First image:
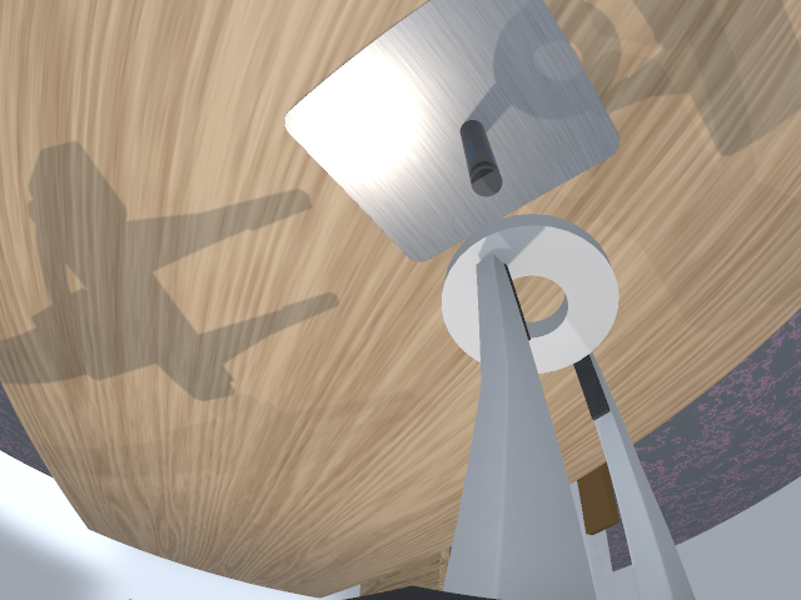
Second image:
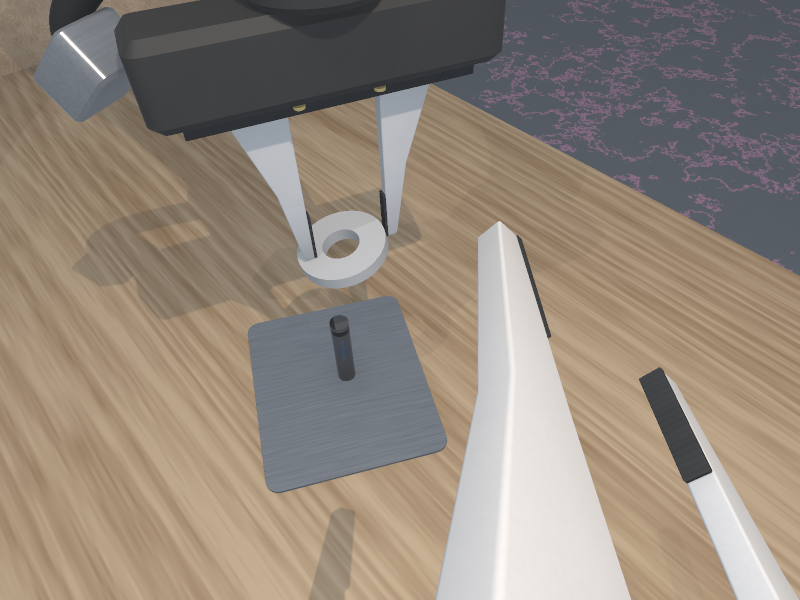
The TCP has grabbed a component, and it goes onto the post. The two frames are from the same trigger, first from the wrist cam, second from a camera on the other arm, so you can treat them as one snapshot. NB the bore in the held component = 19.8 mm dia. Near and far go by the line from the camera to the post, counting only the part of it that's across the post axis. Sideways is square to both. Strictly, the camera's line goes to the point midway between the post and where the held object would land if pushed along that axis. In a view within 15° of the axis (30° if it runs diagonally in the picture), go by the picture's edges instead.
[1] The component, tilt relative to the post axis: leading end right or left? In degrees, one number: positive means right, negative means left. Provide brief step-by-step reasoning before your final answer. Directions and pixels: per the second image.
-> Leading end at (344, 252)
10 mm back along its center line: (339, 240)
If it were straight, that would be at (342, 238)
The difference has a component of 3.7 px left
At about 1.97 px/mm, that's 3.7 / 1.97 = 1.9 mm
Its back end leans asin(1.9 / 10) = 11° that way, so its leading end points right
So: +11
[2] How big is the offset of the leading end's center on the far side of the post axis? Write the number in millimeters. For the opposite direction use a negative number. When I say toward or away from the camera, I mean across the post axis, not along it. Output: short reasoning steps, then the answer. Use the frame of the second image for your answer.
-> The second image: leading end at (344, 252), post at (338, 322)
The first image: leading end at (529, 293), post at (486, 183)
Let g be the gap along the axis, d the offset away from the second image's camera, and s the offset to the right in the second image
s ≈ 8.4 mm
In the second image it looks 35.5 mm out along the axis: 0.64 g + 0.77 d - 0.01 s = 35.5
In the first image it looks 4.1 mm across the axis (right is positive): 0.97 d + 0.23 s = 4.1
Solving: g = 52.9 mm, d = 2.2 mm
So: +2.2
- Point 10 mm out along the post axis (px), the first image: (490, 196)
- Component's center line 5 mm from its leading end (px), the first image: (530, 303)
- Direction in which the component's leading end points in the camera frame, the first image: [0.19, -0.56, 0.81]
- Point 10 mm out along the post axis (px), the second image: (337, 311)
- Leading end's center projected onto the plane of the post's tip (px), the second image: (352, 317)
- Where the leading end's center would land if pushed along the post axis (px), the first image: (502, 197)
